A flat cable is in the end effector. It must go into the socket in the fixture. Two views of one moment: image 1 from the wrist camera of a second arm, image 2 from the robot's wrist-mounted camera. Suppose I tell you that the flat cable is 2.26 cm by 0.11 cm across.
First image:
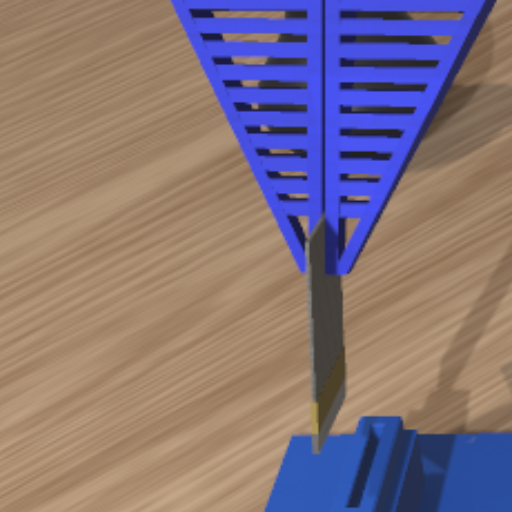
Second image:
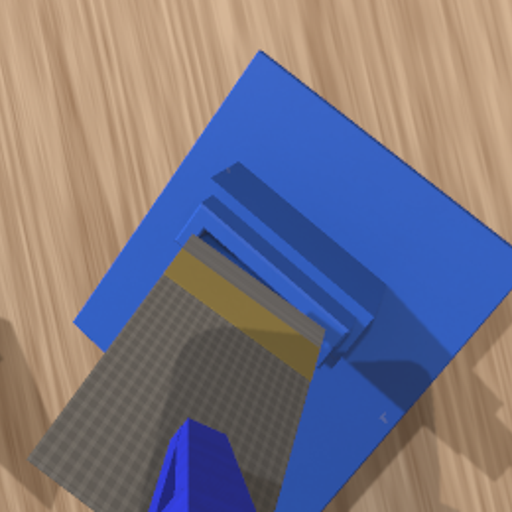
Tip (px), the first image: (330, 423)
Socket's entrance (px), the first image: (365, 464)
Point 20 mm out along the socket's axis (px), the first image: (348, 372)
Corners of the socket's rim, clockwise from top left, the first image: (372, 424), (383, 424), (358, 506), (346, 505)
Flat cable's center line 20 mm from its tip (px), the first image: (326, 319)
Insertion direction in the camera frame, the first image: [0.19, 0.74, 0.65]
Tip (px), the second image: (256, 284)
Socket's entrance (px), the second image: (257, 285)
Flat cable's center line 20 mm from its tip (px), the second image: (207, 385)
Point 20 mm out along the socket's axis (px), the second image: (202, 348)
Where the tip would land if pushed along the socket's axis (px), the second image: (277, 260)
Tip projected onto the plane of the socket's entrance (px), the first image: (337, 463)
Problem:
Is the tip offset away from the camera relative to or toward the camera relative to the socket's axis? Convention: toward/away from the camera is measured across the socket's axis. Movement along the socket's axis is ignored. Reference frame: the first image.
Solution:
Away
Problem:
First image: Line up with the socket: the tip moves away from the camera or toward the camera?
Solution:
Toward
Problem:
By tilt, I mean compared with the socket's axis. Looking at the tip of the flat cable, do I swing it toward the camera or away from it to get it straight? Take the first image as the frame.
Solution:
Away
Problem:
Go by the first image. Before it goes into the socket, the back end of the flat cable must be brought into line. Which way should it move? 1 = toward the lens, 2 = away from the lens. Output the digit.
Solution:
1
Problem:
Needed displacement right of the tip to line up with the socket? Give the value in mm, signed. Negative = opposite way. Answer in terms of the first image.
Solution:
+4.9
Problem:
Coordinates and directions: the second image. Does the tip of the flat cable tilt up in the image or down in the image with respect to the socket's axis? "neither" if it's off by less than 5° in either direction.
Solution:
Up
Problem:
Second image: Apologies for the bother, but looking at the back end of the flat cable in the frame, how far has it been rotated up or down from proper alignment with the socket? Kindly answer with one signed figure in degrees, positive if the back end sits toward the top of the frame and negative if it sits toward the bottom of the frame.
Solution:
-10°
